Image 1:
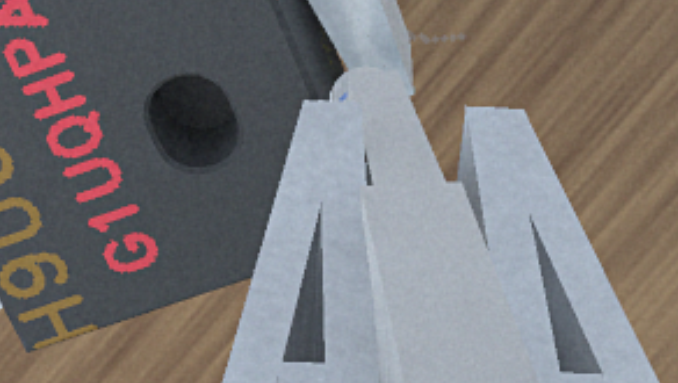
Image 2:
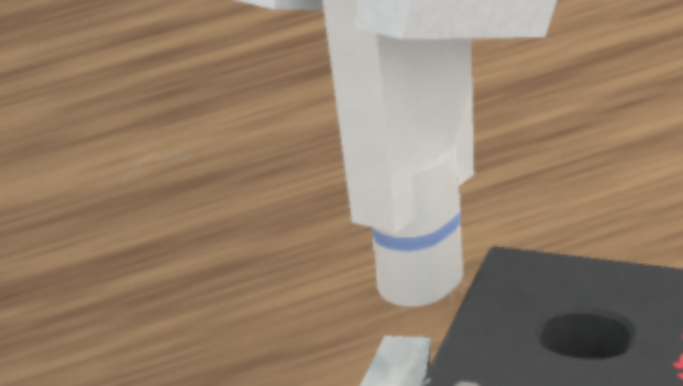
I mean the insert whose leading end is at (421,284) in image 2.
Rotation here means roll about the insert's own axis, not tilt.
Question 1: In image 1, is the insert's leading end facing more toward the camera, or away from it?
Away
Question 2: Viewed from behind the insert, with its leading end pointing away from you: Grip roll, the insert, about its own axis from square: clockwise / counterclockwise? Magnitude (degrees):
Counterclockwise, 4°
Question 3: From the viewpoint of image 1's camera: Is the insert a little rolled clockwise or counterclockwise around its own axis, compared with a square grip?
Counterclockwise
